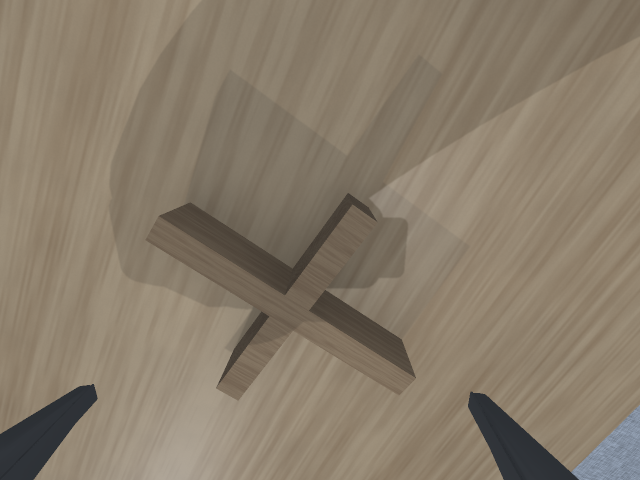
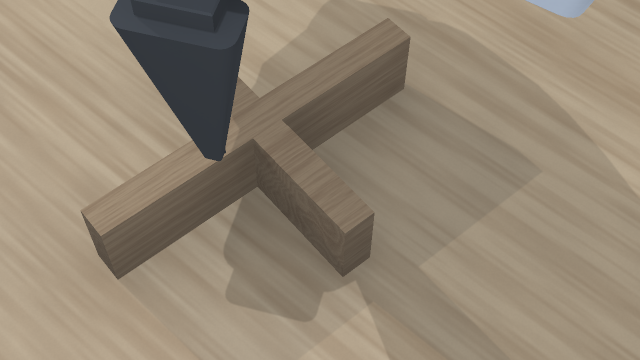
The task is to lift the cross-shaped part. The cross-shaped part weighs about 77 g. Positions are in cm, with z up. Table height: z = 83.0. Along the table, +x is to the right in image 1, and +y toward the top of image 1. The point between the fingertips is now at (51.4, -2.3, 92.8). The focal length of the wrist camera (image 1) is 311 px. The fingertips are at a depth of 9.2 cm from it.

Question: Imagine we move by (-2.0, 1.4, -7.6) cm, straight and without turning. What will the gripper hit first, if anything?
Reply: Nothing
